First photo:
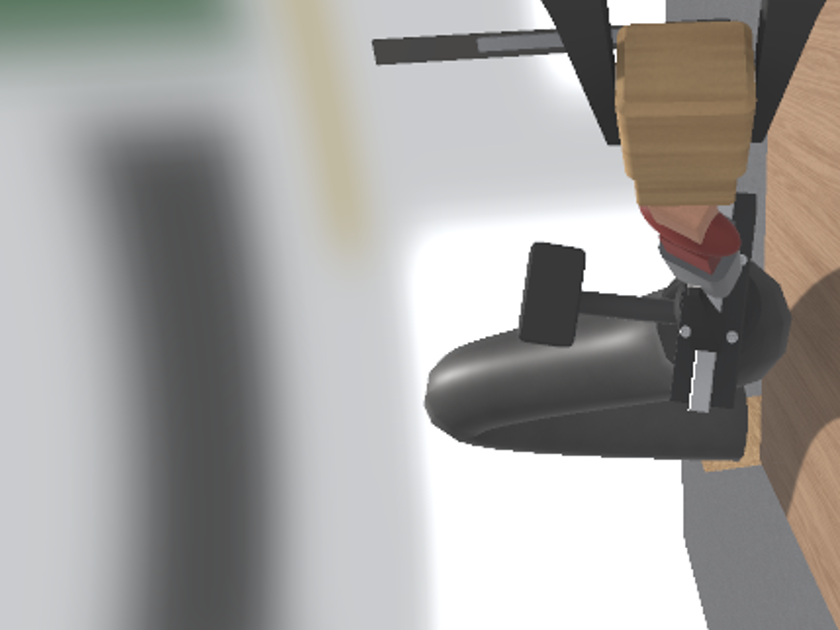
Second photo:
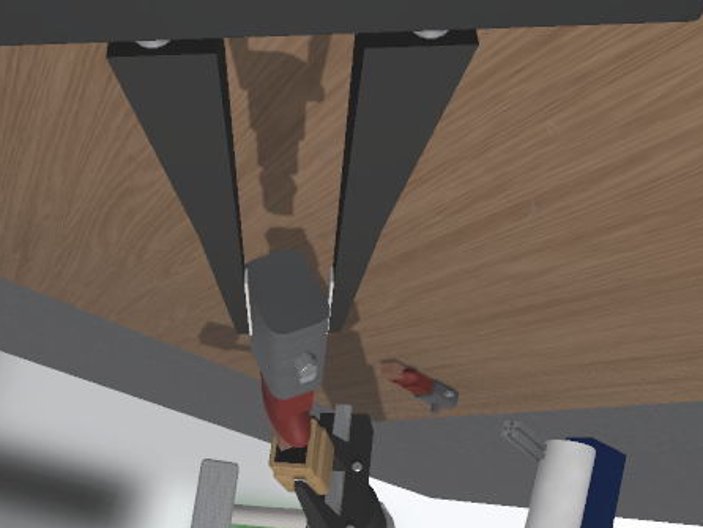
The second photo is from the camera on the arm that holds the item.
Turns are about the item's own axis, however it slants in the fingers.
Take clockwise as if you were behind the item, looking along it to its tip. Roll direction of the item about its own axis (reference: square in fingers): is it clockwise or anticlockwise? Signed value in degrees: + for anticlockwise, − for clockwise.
21

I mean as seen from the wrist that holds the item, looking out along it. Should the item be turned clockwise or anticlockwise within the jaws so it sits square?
clockwise

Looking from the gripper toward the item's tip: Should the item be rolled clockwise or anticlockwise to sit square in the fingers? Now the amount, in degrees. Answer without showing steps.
21° clockwise

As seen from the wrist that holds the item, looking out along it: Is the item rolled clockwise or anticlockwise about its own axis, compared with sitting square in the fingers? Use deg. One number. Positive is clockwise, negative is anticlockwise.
-21
